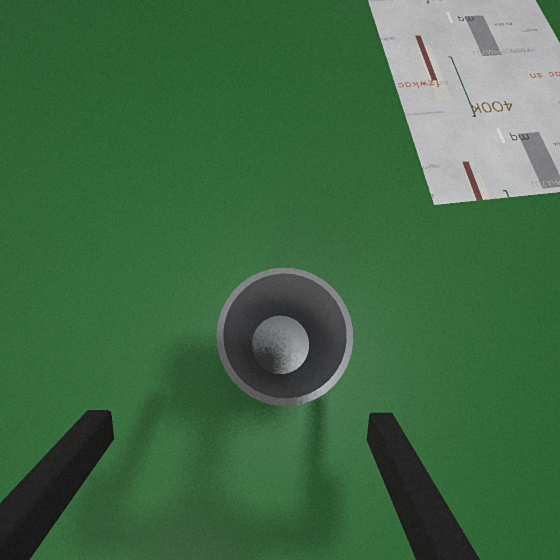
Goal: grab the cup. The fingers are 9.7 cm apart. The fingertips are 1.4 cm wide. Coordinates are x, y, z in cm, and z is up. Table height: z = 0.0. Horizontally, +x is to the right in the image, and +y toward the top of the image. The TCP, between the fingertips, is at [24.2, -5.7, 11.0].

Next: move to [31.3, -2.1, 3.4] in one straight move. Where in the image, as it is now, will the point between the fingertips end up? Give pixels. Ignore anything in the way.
[359, 347]

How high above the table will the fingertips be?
3.4 cm

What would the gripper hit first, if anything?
The cup

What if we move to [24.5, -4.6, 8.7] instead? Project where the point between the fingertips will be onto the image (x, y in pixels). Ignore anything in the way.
[253, 392]

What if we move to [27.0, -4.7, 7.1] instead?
[302, 390]
